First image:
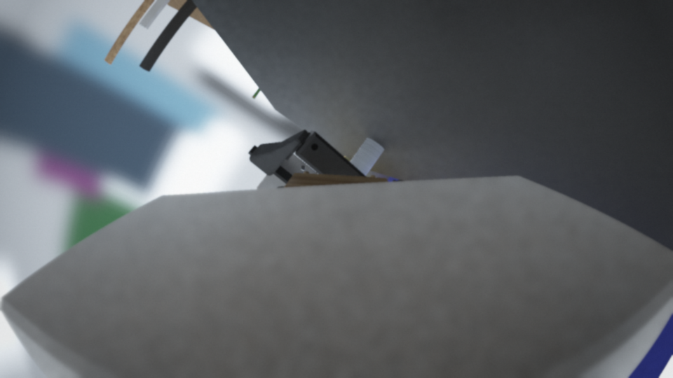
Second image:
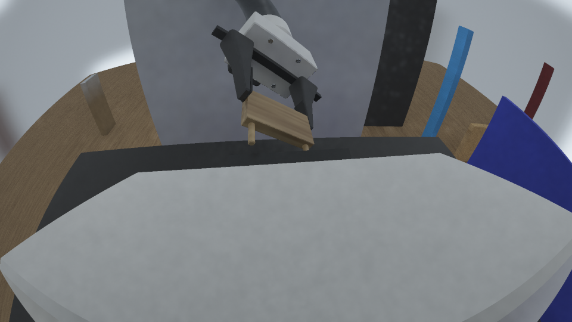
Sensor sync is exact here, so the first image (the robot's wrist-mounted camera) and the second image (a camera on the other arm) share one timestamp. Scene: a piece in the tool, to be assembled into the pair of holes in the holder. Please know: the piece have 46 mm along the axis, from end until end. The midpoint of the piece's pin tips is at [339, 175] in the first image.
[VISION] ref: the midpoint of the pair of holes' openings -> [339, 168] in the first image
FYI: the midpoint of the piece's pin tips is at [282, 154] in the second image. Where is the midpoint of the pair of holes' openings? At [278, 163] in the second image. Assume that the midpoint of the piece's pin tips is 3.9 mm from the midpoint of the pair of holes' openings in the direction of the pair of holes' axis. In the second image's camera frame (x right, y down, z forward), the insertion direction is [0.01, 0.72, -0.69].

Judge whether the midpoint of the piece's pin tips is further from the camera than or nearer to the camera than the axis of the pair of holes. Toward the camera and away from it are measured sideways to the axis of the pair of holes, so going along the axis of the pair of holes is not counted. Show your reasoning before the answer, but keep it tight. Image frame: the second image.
The second image: leading end at [282, 154], pair of holes at [278, 163]
The first image: leading end at [339, 175], pair of holes at [339, 168]
Let g be the gap along the axis, d the offset away from the second image's camera, and s the offset to the right in the second image
s ≈ 2.2 mm
In the second image it looks 5.3 mm out along the axis: 0.73 g - 0.68 d + 0.01 s = 5.3
In the first image it looks -3.2 mm across the axis (right is positive): 0.99 d + 0.17 s = -3.2
Solving: g = 3.9 mm, d = -3.6 mm
Answer: Nearer

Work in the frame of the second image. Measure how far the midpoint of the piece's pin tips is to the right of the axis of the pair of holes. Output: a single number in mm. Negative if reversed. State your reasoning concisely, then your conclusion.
Leading end at [282, 154], pair of holes at [278, 163]
Gap along the axis ≈ 3.9 mm
Pushed straight in, it lands at [282, 159]
Its miss has a component of 3.8 px to the right
Scale that way ≈ 1.7 px/mm
Offset = 3.8 / 1.7 = 2.2 mm
Answer: 2.2

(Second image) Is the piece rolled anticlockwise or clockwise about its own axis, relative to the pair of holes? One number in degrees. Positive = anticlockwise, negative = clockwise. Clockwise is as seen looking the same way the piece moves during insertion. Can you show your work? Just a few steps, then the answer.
Across its leading end, its midline runs from [248, 142] to [311, 164]
Matched to the pair of holes, that would run from [244, 159] to [319, 150]
So it's rolled about 38° anticlockwise
Answer: 38

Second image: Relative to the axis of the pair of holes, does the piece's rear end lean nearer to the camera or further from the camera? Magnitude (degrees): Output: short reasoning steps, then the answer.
Leading end at [282, 154]
30 mm back along its center line: [278, 120]
If it were straight, that would be at [282, 124]
The difference has a component of 4.0 px nearer to the camera
At about 1.17 px/mm, that's 4.0 / 1.17 = 3.4 mm
Its rear end leans asin(3.4 / 30) = 7° that way, so its leading end points further from the camera
Answer: Nearer, 7°

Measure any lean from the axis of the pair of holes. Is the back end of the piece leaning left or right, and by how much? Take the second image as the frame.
Left, 5°

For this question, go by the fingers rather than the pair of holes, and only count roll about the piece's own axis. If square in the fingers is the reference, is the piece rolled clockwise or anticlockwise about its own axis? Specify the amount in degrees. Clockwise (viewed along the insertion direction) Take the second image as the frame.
Clockwise, 7°
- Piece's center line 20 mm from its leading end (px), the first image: [340, 183]
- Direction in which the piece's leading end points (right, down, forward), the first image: [0.00, -0.27, 0.96]
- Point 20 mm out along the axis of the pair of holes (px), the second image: [279, 141]
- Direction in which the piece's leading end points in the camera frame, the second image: [0.10, 0.79, -0.60]
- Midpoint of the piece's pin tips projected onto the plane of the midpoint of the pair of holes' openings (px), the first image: [338, 174]

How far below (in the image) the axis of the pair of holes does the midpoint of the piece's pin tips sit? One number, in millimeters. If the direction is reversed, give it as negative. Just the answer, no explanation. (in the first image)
4.2

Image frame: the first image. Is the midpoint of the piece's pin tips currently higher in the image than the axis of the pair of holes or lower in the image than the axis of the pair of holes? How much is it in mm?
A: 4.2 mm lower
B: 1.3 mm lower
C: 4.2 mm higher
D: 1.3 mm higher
A
